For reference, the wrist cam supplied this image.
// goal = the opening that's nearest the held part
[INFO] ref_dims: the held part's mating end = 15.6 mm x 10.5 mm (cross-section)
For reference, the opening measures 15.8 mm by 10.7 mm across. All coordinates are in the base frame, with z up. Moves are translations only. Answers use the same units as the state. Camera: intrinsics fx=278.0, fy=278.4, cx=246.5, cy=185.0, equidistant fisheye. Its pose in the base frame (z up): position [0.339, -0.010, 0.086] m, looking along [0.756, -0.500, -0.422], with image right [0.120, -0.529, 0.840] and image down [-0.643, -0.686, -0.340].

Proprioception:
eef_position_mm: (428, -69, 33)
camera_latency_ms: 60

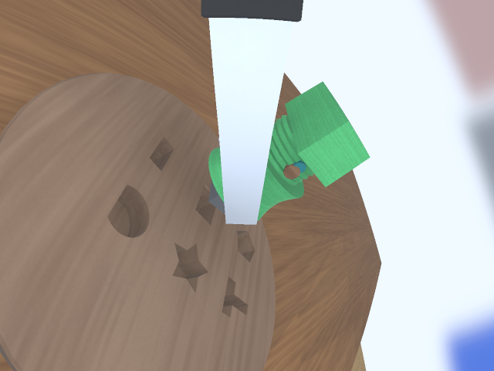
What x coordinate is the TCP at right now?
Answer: 428 mm
